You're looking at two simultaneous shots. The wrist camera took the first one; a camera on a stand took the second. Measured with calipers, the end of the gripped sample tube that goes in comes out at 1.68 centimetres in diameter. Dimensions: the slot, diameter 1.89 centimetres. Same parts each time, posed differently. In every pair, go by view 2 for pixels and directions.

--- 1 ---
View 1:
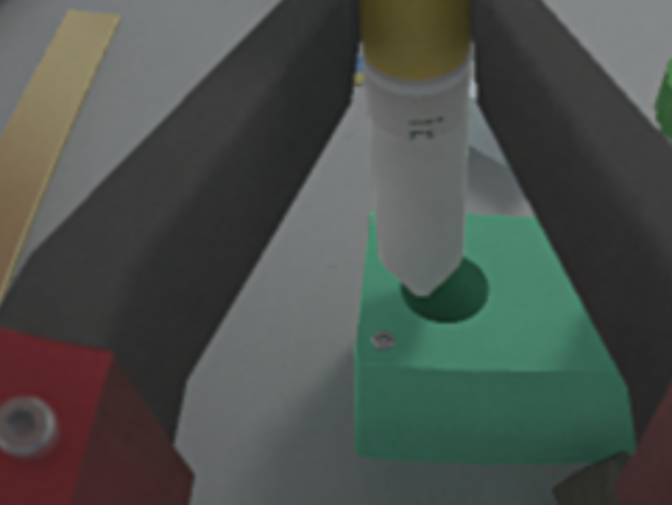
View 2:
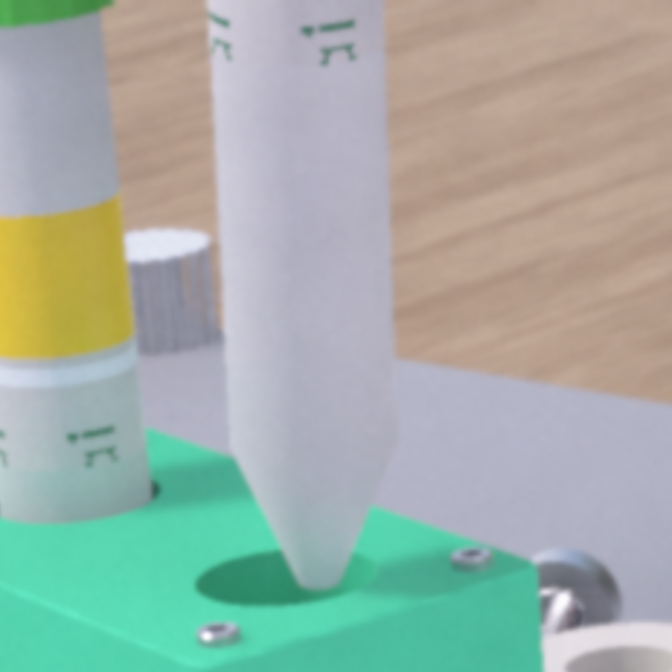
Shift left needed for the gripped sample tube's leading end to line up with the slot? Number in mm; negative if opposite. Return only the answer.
3

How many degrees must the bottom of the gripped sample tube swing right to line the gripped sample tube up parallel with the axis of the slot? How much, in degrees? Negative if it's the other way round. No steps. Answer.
3

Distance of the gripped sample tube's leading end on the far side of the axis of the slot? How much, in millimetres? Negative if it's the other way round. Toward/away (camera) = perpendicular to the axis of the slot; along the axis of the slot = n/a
-4
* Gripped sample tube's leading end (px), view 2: (319, 581)
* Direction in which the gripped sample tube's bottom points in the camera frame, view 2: [0.02, 0.90, 0.43]
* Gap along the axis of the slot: 0 mm

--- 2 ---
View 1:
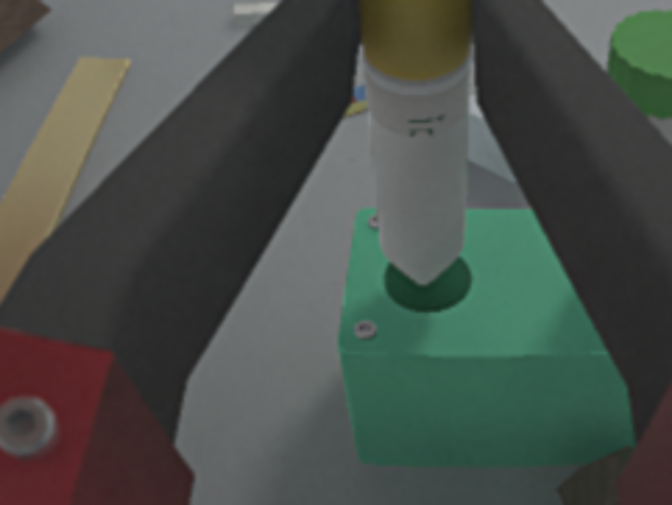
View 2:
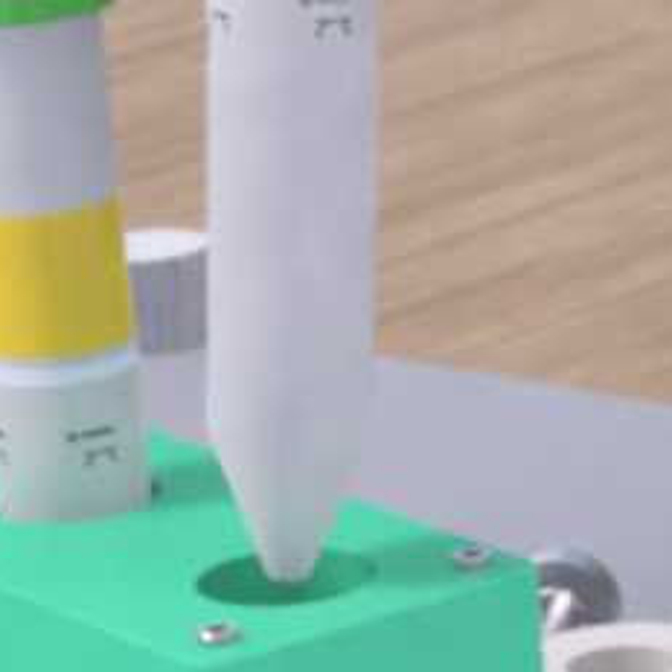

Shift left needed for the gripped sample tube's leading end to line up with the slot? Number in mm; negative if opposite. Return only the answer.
0

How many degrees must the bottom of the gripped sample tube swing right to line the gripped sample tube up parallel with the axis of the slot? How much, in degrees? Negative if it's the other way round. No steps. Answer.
6

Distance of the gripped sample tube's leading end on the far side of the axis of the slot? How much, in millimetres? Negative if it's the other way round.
-1
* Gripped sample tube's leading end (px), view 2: (288, 575)
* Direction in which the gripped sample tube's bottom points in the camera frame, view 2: [-0.02, 0.95, 0.30]
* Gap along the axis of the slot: 0 mm

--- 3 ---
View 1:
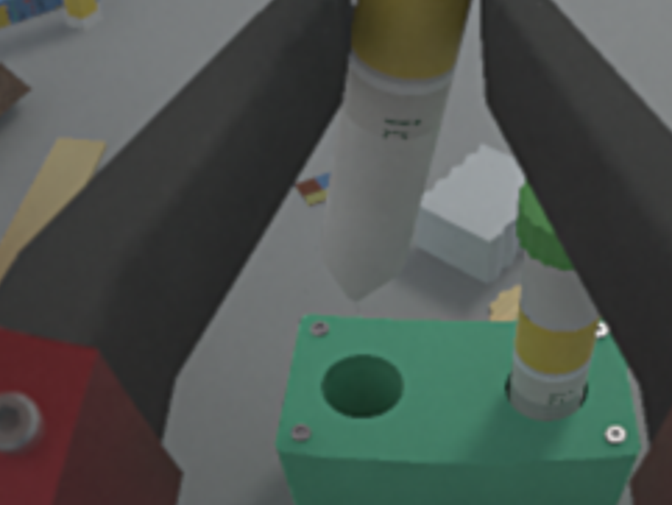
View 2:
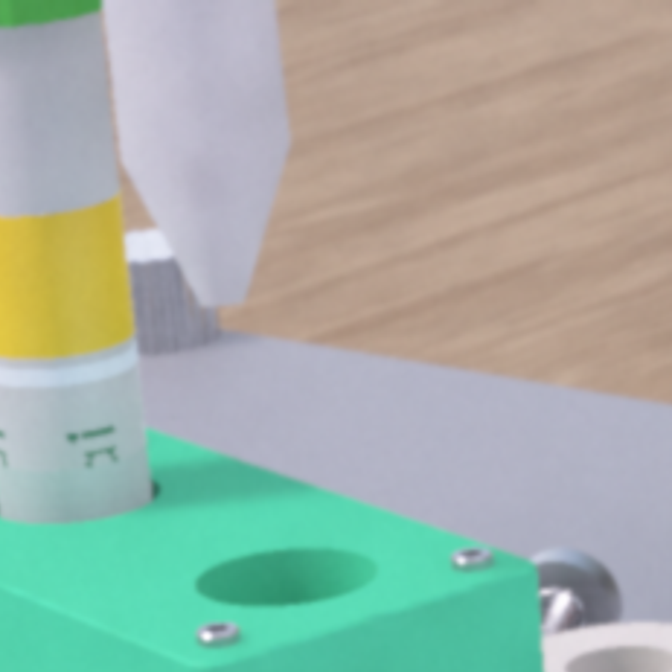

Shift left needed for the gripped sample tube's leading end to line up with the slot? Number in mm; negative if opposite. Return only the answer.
-4

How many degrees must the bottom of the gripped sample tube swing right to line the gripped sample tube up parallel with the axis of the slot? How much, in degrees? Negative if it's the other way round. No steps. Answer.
-1

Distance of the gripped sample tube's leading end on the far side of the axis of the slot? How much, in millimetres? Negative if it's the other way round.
-3
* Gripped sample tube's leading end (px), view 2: (222, 304)
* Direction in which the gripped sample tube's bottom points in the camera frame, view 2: [0.10, 0.98, 0.17]
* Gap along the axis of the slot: 30 mm

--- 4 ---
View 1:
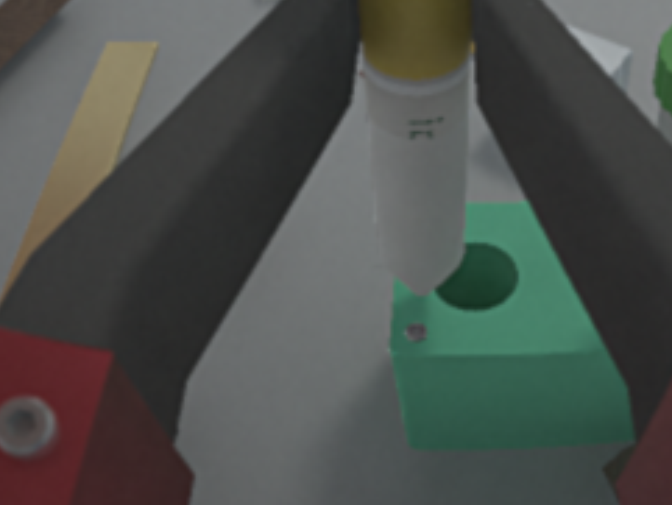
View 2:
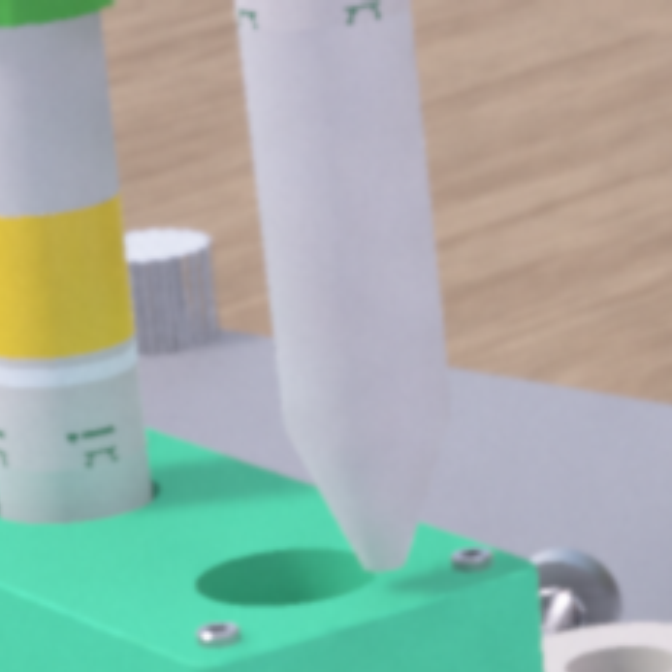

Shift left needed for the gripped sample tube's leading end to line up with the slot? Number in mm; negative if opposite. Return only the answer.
10

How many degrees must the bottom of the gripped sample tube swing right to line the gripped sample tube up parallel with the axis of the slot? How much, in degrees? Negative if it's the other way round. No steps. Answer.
-1

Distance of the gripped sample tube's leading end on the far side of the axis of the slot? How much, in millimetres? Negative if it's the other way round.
-7
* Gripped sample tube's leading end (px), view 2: (384, 565)
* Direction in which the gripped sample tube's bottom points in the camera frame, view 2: [0.10, 0.93, 0.34]
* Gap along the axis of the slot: 2 mm

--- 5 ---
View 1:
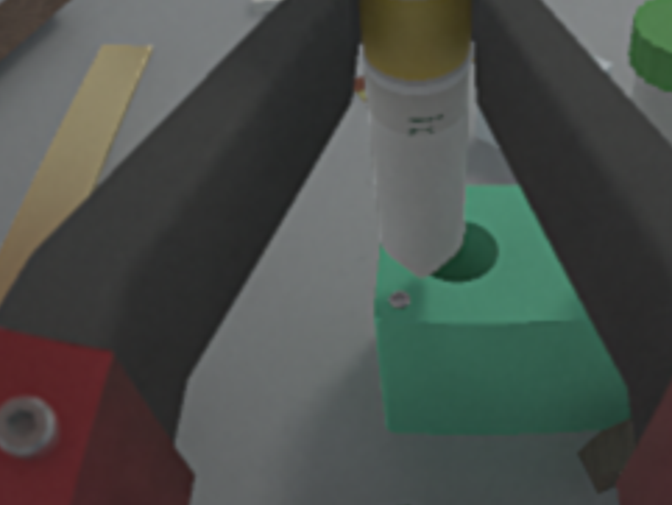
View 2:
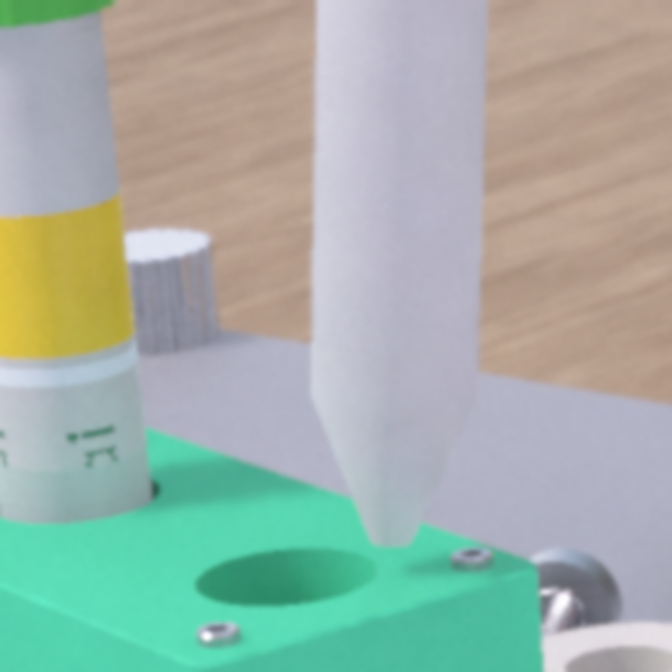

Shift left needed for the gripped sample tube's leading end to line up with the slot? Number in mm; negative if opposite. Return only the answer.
11

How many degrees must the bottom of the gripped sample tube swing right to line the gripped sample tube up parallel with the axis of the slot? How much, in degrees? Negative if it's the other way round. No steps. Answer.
6

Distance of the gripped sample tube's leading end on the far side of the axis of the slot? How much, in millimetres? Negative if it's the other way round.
-2
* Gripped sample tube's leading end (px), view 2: (391, 542)
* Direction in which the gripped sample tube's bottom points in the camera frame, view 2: [-0.03, 0.95, 0.30]
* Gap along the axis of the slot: 3 mm

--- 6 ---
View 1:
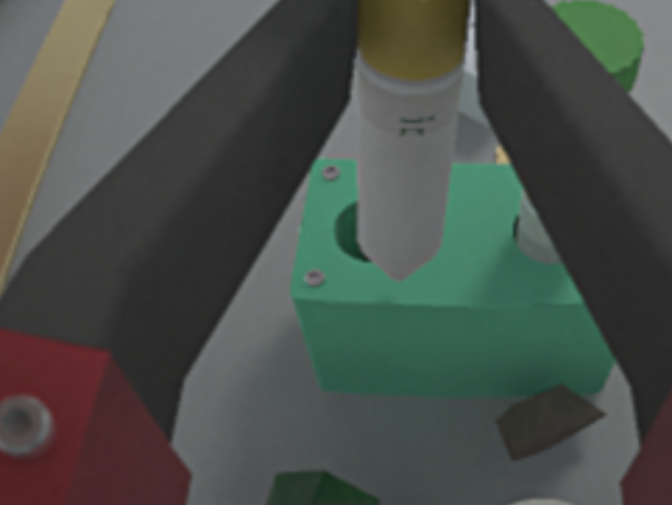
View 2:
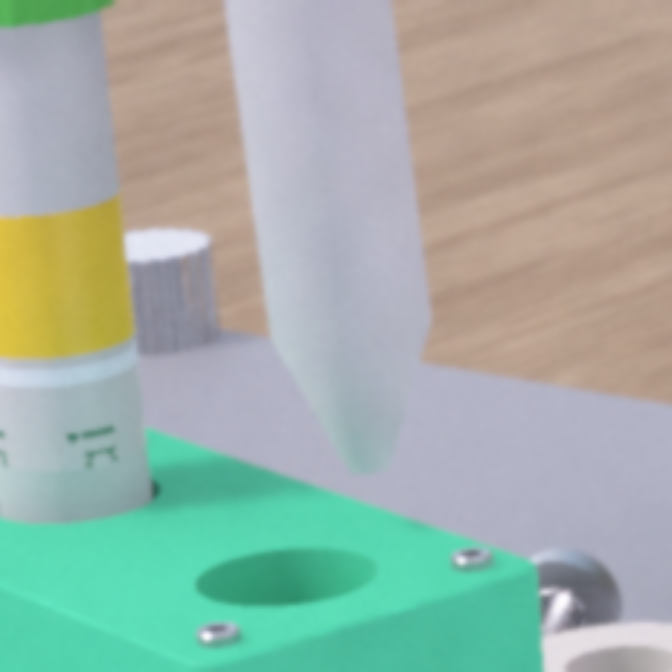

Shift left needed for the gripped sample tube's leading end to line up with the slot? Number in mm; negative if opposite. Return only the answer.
10

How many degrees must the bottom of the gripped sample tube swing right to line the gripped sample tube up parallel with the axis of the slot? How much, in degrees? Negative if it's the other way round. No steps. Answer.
-2

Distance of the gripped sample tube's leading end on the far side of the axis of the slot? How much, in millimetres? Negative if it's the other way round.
14
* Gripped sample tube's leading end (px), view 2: (369, 469)
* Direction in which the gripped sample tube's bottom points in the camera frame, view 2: [0.12, 0.94, 0.32]
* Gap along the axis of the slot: 6 mm
